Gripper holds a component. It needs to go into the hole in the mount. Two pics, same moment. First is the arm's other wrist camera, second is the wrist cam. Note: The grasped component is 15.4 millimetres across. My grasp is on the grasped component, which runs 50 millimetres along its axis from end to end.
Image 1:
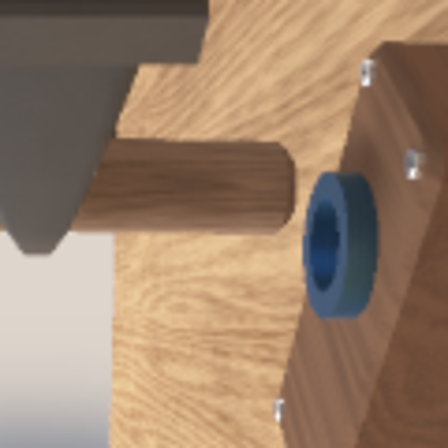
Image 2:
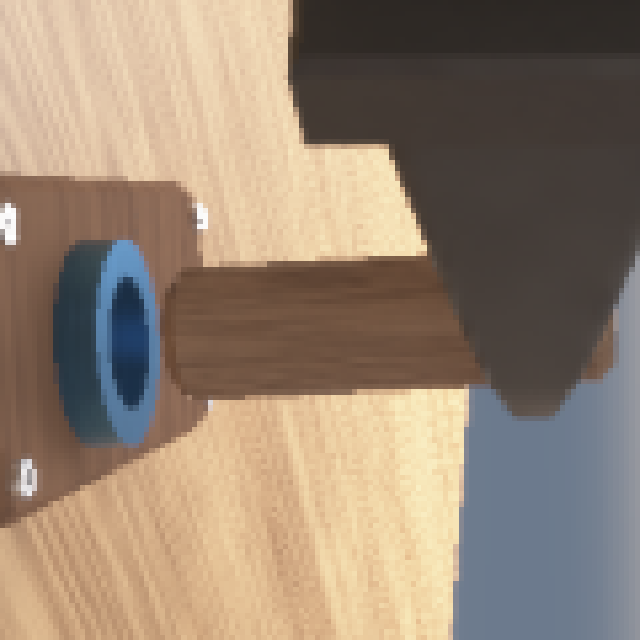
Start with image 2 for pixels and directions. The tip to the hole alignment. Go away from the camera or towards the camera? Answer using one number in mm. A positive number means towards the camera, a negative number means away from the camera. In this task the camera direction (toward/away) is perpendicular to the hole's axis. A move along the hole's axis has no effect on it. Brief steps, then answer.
Image 2: tip at (175, 335), hole at (129, 342)
Image 1: tip at (287, 188), hole at (323, 245)
Let g be the gap along the axis, d the offset away from image 2's camera, and s the offset downward in image 2
s ≈ -0.8 mm
In image 2 it looks 5.1 mm out along the axis: 0.96 g + 0.29 d = 5.1
In image 1 it looks -9.1 mm across the axis (down is positive): 0.75 d - 0.66 s = -9.1
Solving: g = 9.2 mm, d = -12.8 mm
=> -12.8
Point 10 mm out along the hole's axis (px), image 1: (266, 243)
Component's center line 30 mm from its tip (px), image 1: (105, 185)
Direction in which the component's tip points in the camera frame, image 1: [1.00, 0.01, 0.08]
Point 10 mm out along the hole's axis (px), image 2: (210, 340)
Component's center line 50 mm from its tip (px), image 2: (611, 312)
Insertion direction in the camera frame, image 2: [-1.00, 0.02, 0.06]
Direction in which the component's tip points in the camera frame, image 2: [-1.00, 0.05, 0.07]
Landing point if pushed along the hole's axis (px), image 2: (96, 337)
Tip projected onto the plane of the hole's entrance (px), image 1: (342, 190)
